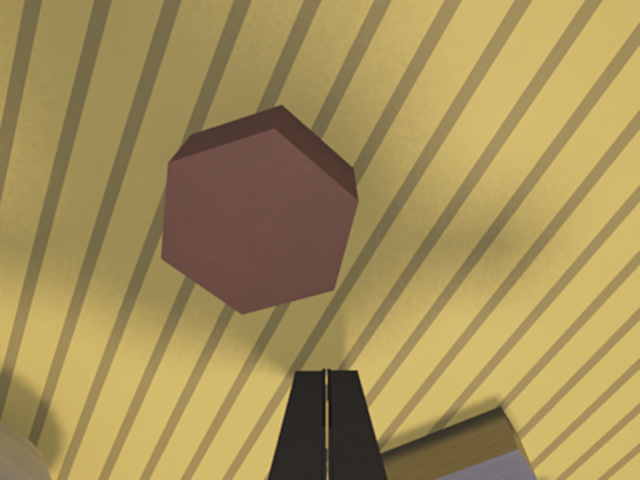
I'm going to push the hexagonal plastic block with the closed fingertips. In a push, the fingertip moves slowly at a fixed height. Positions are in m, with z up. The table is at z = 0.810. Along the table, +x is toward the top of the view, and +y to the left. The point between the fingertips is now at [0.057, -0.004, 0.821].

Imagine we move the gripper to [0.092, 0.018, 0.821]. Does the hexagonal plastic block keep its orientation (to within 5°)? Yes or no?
No

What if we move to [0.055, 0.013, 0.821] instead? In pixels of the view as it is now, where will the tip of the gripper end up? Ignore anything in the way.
[254, 400]
